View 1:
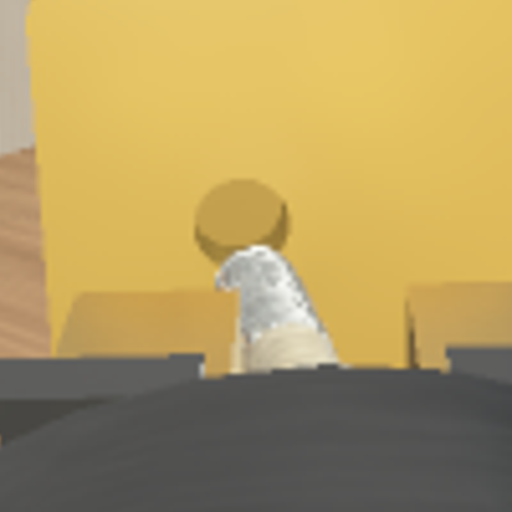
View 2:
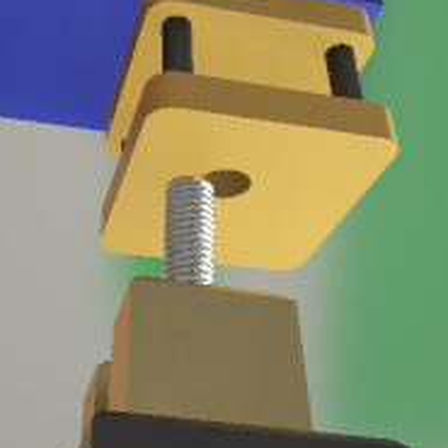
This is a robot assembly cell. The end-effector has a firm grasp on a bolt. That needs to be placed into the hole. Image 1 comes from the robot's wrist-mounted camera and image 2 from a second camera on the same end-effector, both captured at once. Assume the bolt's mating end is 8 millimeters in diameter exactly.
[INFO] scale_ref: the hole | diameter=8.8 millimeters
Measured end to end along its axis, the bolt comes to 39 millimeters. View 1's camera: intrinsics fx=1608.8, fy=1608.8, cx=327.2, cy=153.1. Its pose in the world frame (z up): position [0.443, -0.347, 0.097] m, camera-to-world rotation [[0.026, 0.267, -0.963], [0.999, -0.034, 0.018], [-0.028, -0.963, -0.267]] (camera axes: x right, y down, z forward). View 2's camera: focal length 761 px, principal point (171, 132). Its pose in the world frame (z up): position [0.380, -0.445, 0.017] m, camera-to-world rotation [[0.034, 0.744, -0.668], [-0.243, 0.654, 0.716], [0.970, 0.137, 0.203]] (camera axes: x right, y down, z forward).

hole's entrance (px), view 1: (241, 225)
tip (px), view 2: (189, 187)
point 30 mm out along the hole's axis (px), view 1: (271, 350)

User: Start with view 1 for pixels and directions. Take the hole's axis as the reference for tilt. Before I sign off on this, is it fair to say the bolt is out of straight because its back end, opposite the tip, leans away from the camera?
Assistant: Yes

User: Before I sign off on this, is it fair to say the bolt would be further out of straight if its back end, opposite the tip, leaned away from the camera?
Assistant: Yes
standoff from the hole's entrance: 0.8 mm
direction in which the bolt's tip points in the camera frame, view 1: [-0.19, -0.28, 0.94]
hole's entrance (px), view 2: (224, 184)
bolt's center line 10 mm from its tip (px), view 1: (272, 328)

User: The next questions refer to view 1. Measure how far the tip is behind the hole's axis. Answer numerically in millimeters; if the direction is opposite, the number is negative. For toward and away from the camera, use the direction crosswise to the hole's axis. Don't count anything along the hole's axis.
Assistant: 5.8
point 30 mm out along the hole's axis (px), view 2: (235, 363)
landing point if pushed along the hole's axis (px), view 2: (189, 183)
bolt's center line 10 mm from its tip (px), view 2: (188, 243)
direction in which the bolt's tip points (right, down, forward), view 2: [0.03, -0.84, 0.54]
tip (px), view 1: (255, 286)
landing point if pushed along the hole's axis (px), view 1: (254, 283)

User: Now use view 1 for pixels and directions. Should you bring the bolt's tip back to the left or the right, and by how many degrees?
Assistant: The right, 4°

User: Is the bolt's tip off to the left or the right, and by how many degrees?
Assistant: The left, 4°
